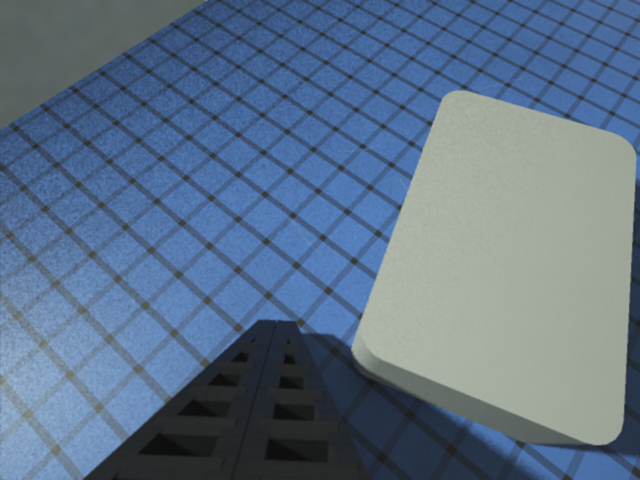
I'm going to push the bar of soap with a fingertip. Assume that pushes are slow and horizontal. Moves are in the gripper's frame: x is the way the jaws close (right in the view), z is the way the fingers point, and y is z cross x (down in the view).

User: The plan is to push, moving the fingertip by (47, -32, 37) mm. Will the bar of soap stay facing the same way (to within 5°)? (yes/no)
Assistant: no

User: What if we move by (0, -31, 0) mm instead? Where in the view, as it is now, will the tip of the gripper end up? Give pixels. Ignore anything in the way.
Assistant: (276, 222)

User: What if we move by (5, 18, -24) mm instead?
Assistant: (286, 476)
